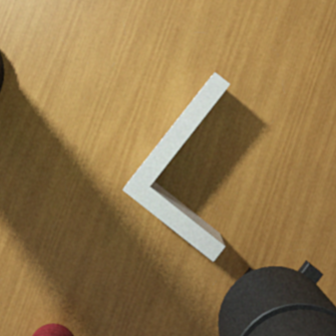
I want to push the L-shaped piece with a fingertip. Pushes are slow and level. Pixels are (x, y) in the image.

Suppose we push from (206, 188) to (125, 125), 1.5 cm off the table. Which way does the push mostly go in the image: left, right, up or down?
left

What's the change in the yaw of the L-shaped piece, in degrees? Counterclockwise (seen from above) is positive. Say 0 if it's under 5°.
0
